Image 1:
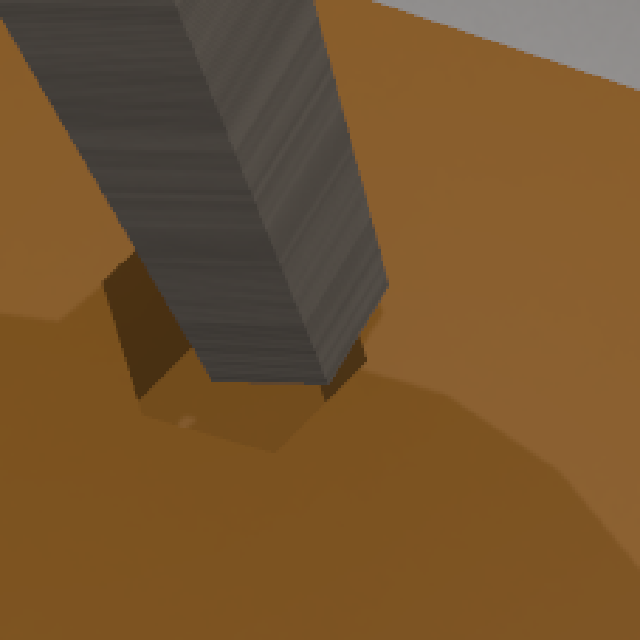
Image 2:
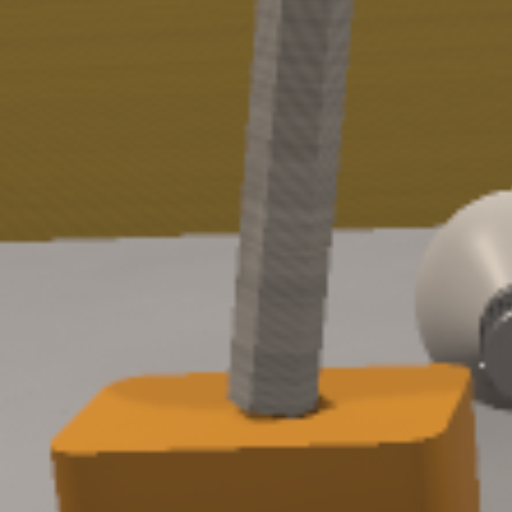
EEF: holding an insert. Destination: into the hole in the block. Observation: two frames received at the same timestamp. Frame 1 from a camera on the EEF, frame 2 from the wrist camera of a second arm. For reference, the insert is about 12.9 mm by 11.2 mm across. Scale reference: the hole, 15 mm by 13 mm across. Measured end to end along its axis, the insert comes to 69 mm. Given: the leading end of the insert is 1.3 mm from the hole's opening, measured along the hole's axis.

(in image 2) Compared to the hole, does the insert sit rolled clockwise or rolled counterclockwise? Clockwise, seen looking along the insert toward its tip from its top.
Counterclockwise
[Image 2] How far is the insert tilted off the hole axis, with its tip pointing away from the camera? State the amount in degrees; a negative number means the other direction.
1
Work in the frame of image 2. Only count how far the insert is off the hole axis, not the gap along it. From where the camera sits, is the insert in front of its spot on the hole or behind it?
in front
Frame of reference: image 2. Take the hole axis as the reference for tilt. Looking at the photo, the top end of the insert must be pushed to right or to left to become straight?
left
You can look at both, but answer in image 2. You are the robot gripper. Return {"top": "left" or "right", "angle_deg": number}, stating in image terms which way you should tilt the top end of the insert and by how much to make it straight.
{"top": "left", "angle_deg": 10}
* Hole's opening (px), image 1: [236, 322]
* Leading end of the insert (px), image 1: [273, 282]
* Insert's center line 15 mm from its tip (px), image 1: [219, 155]
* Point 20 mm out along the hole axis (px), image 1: [233, 166]
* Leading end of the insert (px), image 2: [271, 403]
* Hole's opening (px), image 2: [286, 407]
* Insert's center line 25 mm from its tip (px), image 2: [286, 229]
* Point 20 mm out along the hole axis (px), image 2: [272, 269]
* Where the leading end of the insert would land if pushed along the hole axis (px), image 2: [272, 412]
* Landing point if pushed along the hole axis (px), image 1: [272, 291]
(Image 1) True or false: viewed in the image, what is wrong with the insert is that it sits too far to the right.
True
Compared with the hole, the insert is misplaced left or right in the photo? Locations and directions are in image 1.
Right
